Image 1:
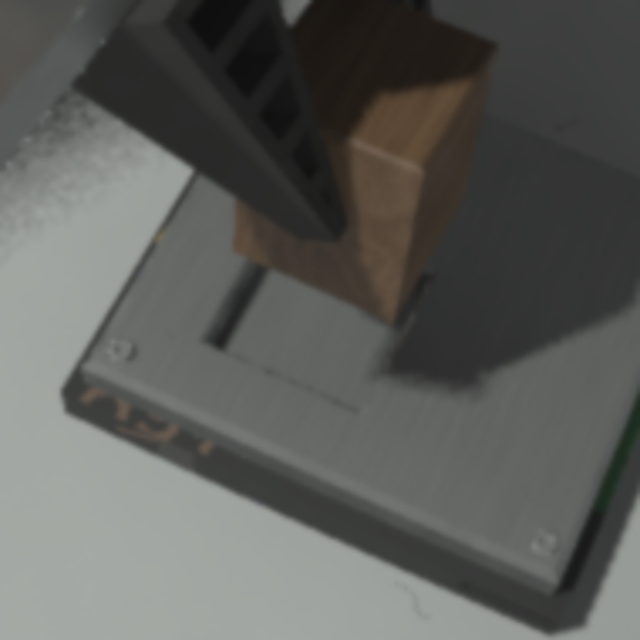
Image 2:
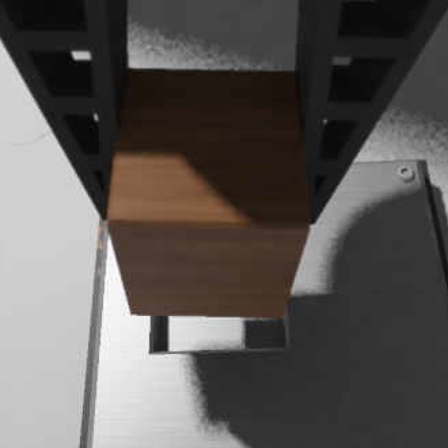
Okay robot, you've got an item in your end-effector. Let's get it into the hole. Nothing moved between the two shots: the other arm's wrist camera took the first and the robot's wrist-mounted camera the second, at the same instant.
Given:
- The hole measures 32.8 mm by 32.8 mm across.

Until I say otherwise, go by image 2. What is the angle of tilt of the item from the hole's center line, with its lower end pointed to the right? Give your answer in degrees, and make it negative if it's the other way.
-6
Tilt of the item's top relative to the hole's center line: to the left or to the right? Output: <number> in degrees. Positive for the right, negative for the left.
6
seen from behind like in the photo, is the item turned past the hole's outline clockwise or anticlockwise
clockwise
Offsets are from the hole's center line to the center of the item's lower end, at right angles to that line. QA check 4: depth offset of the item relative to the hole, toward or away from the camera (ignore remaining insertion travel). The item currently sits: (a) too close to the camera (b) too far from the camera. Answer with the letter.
a
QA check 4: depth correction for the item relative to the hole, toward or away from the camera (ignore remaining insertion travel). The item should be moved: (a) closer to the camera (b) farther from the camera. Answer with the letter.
b
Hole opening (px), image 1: (320, 306)
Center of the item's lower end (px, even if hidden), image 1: (350, 226)
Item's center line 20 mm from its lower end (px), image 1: (360, 154)
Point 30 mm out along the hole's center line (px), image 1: (329, 226)
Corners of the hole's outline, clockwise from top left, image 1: (280, 208), (431, 272), (362, 410), (205, 340)
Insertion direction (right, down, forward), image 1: [-0.01, 0.51, 0.86]
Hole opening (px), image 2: (218, 284)
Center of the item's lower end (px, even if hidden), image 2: (207, 248)
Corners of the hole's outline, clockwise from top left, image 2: (157, 228), (277, 223), (286, 346), (152, 350)
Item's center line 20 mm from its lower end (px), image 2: (208, 203)
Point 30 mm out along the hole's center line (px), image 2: (207, 236)
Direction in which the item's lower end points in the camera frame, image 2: [-0.01, 0.55, 0.84]
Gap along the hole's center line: 32.5 mm
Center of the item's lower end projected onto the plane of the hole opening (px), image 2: (218, 298)
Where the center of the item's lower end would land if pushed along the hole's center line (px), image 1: (338, 313)
